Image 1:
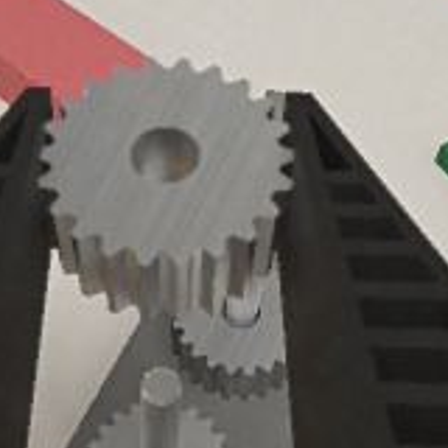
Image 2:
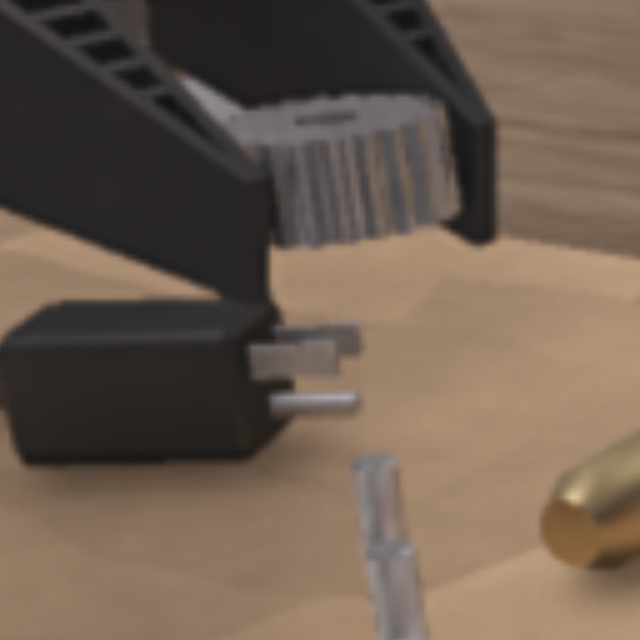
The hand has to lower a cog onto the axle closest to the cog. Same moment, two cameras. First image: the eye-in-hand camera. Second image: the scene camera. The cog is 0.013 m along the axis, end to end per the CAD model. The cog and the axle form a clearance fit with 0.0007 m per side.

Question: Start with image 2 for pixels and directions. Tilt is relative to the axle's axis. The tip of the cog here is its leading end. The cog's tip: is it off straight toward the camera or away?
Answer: Toward, by 2°.
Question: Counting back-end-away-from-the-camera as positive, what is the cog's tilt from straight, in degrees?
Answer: 2 degrees
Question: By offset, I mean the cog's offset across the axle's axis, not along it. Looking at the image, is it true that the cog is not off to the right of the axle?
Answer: No
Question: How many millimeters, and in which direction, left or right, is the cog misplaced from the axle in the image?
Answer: 1 mm, right
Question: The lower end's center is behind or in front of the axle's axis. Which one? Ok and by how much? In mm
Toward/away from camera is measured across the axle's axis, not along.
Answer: 2 mm in front
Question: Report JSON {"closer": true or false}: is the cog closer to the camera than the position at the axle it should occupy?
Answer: {"closer": true}
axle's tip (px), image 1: (161, 385)
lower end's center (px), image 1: (166, 218)
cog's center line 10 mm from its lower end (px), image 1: (165, 170)
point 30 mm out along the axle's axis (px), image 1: (163, 288)
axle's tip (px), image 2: (389, 547)
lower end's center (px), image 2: (342, 221)
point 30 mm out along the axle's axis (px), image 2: (353, 323)
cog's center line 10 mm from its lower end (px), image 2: (329, 142)
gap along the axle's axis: 44 mm
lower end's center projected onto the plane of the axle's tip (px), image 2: (395, 550)
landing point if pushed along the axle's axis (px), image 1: (162, 374)
